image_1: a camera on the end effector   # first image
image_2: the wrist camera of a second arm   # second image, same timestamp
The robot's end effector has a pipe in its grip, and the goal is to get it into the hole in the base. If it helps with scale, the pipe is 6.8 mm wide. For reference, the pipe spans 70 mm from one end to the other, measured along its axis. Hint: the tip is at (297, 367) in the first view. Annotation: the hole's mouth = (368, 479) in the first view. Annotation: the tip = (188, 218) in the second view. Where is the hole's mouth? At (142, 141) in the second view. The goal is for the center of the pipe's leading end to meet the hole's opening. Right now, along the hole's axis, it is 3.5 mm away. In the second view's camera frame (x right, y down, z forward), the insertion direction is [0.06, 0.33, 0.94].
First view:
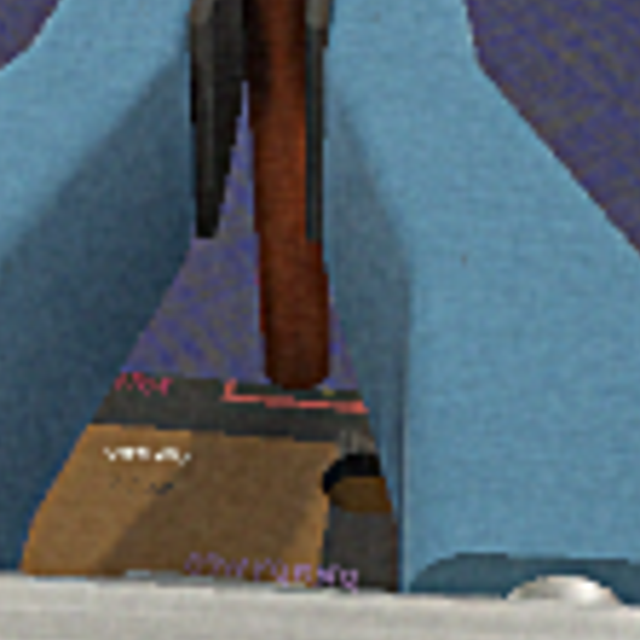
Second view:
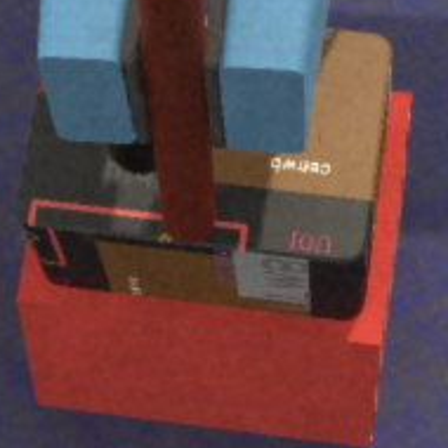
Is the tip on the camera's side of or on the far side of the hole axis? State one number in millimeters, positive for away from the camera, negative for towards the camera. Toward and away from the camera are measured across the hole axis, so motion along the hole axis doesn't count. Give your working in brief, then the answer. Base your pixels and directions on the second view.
The second view: tip at (188, 218), hole at (142, 141)
The first view: tip at (297, 367), hole at (368, 479)
Let g be the gap along the axis, d the offset away from the second view's camera, and s the offset to the right in the second view
s ≈ 3.6 mm
In the second view it looks -11.0 mm out along the axis: 0.39 g + 0.92 d - 0.02 s = -11.0
In the first view it looks 10.2 mm out along the axis: 0.76 g - 0.62 d - 0.19 s = 10.2
Solving: g = 3.4 mm, d = -13.3 mm
=> -13.3
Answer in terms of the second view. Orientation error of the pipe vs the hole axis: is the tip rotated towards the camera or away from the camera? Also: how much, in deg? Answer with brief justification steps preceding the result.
If it were straight, the pipe would be seen about 21° from end-on
It's seen about 22° from end-on
Its tail end leans 22 - 21 = 1° away from the camera, so its tip points towards the camera
=> towards, 1°
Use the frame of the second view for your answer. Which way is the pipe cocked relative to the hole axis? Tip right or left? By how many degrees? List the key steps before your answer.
Tip at (188, 218)
50 mm back along its center line: (173, 36)
If it were straight, that would be at (154, 52)
The difference has a component of 22.7 px right
At about 9.62 px/mm, that's 22.7 / 9.62 = 2.4 mm
Its tail end leans asin(2.4 / 50) = 3° that way, so its tip points left
=> left, 3°
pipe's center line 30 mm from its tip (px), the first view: (285, 98)
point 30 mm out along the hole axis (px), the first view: (376, 194)
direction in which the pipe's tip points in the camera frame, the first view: [0.03, 0.90, 0.43]
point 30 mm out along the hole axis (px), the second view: (118, 43)
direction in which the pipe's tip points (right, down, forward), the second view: [0.02, 0.37, 0.93]
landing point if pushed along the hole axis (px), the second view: (190, 228)
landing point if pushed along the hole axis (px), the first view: (297, 396)
